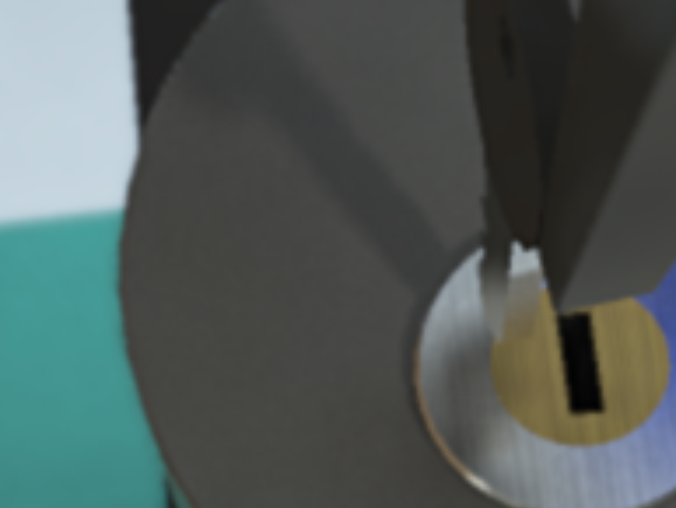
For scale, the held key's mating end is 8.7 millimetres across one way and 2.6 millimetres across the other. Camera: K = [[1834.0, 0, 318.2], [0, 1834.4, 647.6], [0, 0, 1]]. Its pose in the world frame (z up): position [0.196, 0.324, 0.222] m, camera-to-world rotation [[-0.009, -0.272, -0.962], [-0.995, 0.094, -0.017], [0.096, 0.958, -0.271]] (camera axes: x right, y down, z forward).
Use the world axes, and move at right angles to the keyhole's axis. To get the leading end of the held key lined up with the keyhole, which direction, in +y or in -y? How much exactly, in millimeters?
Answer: 6 mm -y
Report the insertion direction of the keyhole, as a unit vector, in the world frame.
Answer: [-1.00, -0.04, 0.00]
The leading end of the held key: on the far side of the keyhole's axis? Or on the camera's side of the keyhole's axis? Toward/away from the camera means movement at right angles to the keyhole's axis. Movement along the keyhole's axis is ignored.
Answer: far side
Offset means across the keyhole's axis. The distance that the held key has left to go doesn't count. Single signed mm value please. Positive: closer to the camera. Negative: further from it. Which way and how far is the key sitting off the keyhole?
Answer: -2
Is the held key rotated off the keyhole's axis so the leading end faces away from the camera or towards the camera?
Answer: towards
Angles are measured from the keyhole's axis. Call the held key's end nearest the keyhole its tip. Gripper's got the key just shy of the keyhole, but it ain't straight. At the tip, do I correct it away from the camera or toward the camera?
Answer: Away
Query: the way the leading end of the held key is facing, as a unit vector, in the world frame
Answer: [-1.00, -0.02, 0.03]
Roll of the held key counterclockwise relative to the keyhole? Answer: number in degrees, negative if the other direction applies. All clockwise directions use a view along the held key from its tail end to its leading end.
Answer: 7
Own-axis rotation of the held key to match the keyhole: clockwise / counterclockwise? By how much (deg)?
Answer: 7 degrees clockwise
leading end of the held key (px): x=500, y=311
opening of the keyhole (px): x=579, y=363
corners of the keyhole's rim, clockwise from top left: x=554, y=314, x=590, y=311, x=605, y=412, x=569, y=416
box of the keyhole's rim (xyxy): [554, 311, 605, 416]
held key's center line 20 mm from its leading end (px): x=517, y=175
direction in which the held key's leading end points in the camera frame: [0.04, 0.30, 0.95]
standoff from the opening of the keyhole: 4 mm
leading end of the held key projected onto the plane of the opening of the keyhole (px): x=498, y=333
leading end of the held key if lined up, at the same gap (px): x=584, y=341
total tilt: 2 degrees
